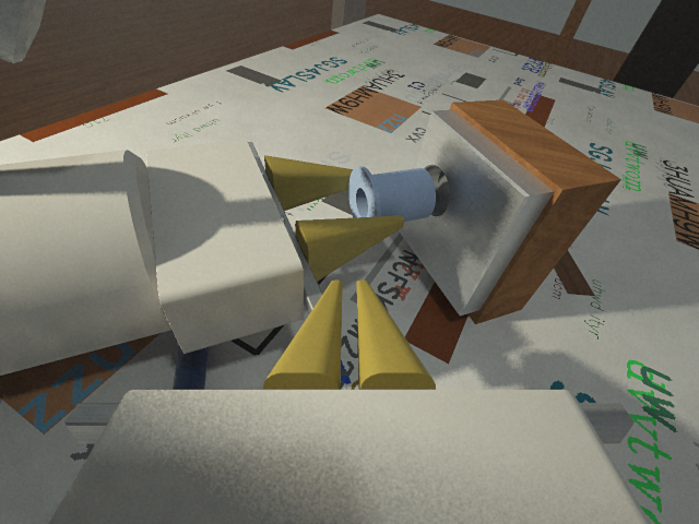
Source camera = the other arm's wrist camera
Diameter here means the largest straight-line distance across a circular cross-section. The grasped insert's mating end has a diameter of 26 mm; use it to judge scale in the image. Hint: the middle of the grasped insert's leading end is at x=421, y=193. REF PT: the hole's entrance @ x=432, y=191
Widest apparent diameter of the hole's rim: 51 px
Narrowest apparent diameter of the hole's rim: 29 px
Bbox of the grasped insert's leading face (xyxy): [409, 167, 435, 217]
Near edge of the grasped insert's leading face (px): x=435, y=191
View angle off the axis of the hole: 55.1°
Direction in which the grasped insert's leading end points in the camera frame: [0.93, -0.20, 0.31]
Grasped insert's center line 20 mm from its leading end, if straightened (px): x=387, y=198
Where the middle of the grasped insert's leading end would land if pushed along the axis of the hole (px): x=432, y=191
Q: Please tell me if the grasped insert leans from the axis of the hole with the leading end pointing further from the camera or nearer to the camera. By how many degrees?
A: 2.6° nearer
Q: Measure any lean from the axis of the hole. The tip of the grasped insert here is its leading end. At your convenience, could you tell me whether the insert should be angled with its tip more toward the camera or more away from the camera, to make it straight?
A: Away
